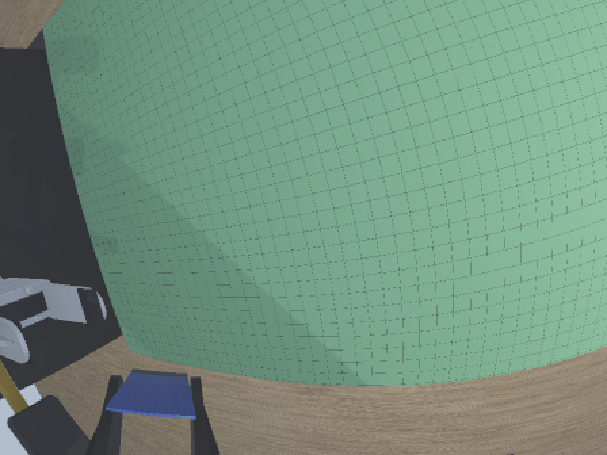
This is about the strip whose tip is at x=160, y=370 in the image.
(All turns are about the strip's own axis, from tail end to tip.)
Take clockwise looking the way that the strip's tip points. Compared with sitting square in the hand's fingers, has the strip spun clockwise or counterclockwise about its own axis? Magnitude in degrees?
clockwise, 4 degrees
